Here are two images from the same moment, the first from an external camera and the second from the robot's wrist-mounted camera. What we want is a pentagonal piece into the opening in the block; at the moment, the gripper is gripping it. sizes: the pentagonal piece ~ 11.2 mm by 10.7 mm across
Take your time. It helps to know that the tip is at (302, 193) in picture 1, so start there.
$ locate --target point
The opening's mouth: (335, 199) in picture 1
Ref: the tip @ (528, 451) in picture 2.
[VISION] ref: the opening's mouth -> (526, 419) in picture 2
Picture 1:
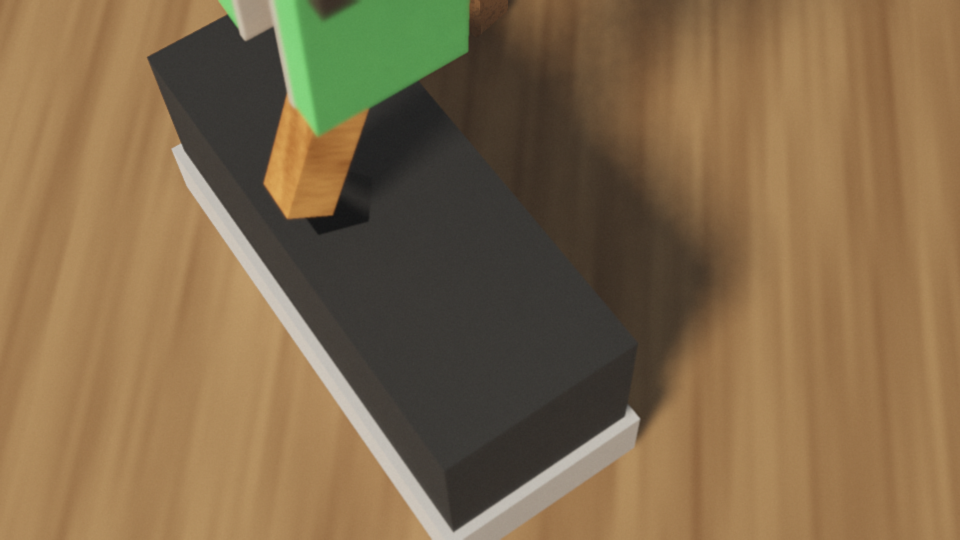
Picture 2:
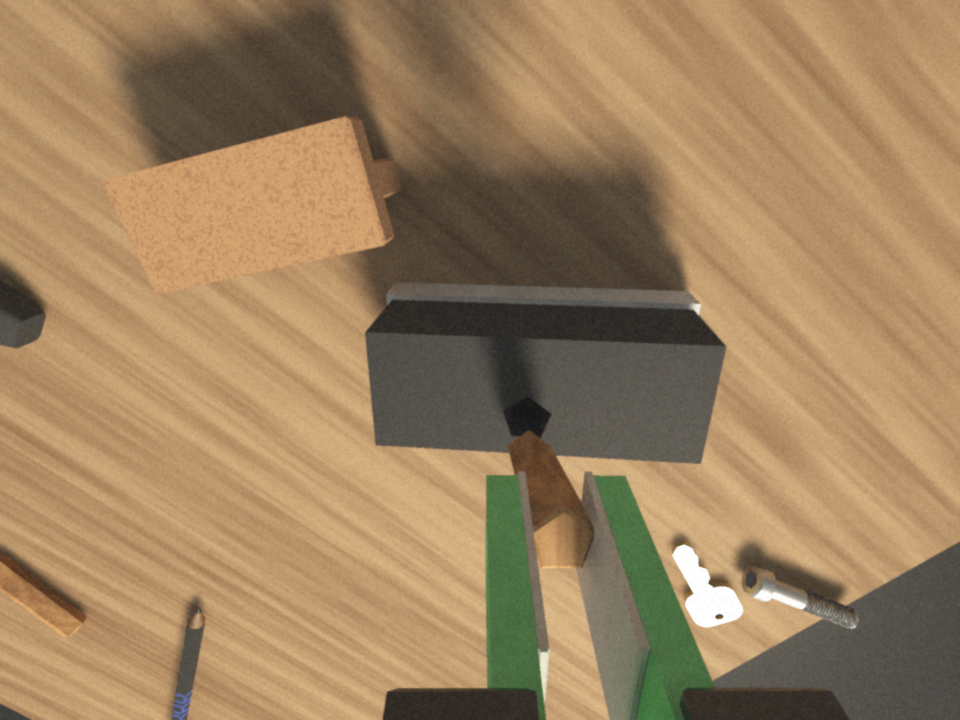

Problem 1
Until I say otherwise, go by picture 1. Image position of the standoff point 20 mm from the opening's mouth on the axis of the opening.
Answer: (318, 126)

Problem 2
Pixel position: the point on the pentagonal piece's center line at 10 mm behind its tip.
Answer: (314, 153)

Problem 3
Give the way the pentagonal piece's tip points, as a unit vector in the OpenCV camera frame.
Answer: [-0.28, 0.53, 0.80]

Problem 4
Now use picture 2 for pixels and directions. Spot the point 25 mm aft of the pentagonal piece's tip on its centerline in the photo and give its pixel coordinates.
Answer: (541, 486)

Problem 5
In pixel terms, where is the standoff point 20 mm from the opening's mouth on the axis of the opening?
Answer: (525, 463)

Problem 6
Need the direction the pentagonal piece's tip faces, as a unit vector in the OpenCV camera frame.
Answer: [-0.02, -0.12, 0.99]

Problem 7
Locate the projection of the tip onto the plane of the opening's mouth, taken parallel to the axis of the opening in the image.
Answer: (528, 435)

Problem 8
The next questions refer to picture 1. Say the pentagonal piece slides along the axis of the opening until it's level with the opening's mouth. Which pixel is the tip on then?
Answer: (309, 218)

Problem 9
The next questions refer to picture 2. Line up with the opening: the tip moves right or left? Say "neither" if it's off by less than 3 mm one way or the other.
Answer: neither

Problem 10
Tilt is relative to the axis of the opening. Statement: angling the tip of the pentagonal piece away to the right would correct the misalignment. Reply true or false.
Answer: true

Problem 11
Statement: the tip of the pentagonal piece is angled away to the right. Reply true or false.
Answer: false

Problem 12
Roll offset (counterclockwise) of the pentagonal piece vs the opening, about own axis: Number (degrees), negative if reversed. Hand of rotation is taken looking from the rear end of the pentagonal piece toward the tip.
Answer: 0

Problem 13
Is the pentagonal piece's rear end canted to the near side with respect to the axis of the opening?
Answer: Yes

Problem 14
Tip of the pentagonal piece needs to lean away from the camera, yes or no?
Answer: No

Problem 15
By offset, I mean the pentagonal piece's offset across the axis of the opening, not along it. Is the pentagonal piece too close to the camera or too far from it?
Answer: Too far

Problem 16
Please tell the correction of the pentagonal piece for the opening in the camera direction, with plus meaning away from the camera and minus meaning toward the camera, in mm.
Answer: -5.2 mm

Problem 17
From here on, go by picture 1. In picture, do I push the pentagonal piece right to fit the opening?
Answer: Yes

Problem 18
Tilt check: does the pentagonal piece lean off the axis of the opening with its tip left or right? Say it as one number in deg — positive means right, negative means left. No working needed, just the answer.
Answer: -19

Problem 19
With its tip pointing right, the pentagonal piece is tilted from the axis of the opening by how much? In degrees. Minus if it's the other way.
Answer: -19
